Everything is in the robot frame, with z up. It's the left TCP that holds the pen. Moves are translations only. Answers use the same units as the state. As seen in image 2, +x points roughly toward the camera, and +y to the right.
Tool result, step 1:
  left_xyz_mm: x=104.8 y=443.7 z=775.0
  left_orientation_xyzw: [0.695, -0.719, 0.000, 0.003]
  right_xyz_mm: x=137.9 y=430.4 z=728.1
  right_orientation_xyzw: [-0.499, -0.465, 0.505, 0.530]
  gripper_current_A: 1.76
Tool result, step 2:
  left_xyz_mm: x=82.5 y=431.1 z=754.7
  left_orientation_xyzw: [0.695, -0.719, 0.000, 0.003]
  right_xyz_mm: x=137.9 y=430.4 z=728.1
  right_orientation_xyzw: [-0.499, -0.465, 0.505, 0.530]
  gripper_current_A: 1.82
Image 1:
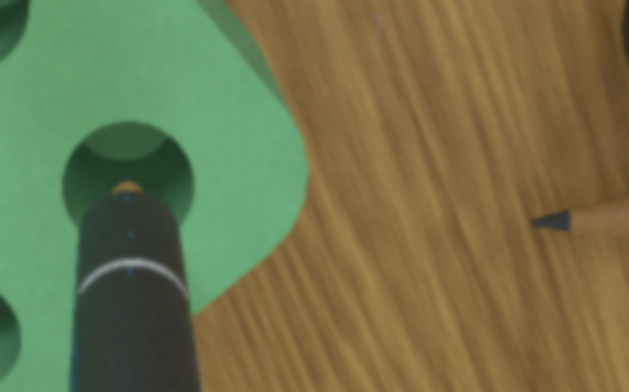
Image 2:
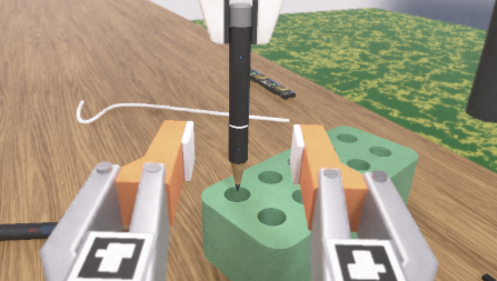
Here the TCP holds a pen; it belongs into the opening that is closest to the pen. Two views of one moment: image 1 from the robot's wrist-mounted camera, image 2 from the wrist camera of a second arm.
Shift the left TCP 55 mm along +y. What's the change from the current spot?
x=0.0 y=55.0 z=0.0
